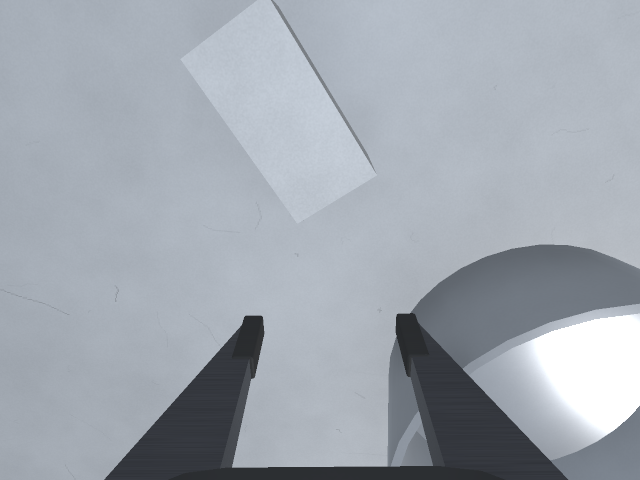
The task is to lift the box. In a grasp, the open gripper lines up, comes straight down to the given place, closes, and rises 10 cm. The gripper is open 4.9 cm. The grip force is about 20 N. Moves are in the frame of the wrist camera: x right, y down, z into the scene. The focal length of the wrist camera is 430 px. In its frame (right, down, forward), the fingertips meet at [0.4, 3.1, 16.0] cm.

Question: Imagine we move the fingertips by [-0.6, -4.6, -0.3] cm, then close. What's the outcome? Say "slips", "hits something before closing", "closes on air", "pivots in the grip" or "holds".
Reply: slips
